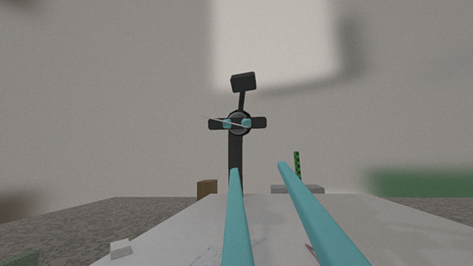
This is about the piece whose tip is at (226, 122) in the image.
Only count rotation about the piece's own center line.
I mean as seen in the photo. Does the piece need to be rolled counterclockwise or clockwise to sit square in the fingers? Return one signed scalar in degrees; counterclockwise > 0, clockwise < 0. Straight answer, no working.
15
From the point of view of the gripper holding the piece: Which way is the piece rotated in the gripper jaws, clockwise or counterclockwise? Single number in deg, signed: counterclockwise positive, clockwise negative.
15
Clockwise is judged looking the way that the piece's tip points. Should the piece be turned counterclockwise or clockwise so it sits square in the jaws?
clockwise
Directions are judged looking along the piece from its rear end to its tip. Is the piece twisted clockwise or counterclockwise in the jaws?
counterclockwise
